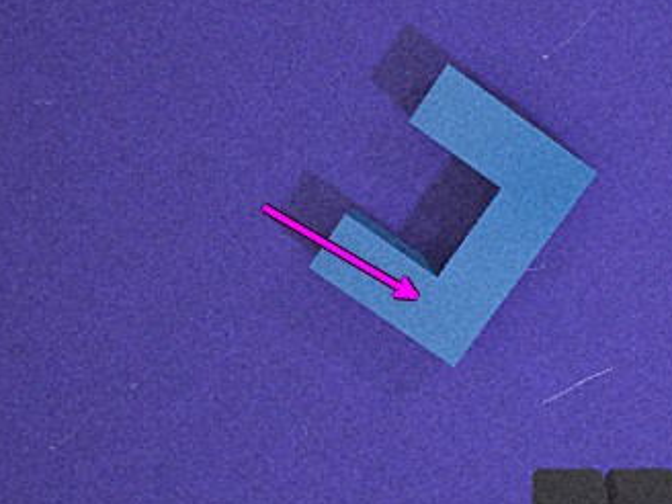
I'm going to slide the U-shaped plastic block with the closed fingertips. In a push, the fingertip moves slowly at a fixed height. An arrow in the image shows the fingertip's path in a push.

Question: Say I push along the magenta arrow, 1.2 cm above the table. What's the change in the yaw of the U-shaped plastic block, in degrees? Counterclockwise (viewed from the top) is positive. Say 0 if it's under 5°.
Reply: 36
